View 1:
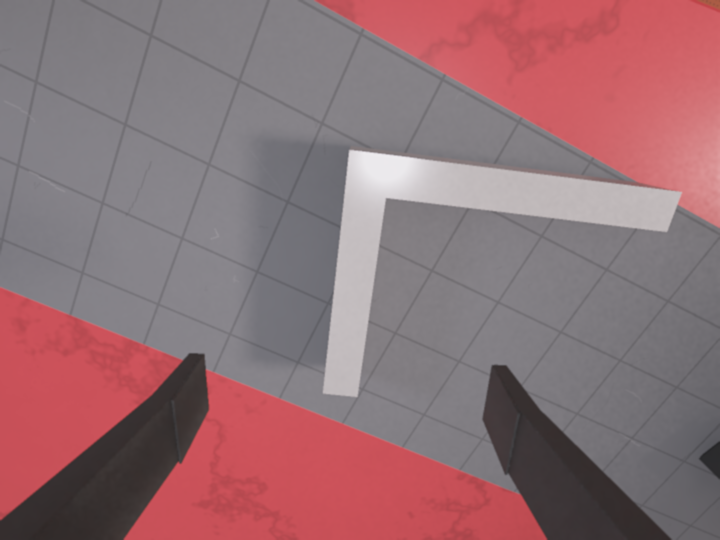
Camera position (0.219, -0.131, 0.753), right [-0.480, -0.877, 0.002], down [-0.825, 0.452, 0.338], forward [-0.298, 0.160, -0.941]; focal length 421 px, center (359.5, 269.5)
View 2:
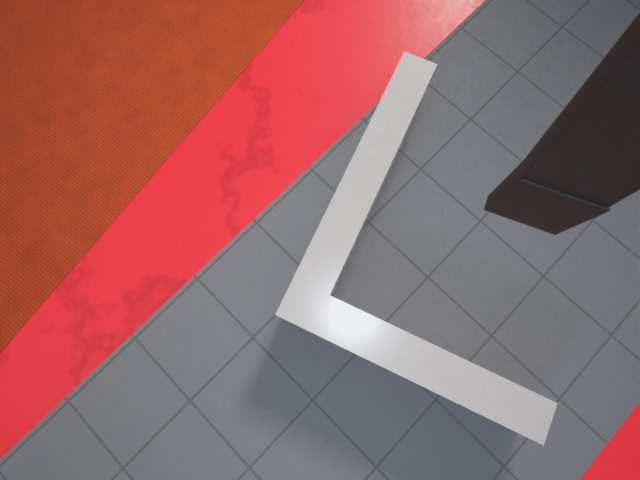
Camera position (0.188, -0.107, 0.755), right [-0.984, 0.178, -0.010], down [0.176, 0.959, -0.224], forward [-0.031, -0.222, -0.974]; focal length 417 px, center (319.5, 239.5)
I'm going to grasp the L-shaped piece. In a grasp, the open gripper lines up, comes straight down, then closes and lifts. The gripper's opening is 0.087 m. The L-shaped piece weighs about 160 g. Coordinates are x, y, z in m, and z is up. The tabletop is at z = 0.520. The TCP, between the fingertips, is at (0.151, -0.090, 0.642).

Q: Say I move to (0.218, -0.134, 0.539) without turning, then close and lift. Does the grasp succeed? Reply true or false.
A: false

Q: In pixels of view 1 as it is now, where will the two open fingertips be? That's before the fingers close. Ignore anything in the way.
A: (273, 113) and (454, 122)

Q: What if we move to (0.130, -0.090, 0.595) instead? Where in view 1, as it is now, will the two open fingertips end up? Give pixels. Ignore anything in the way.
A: (273, 354) and (474, 361)

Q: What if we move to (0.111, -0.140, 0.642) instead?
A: (408, 413) and (677, 423)
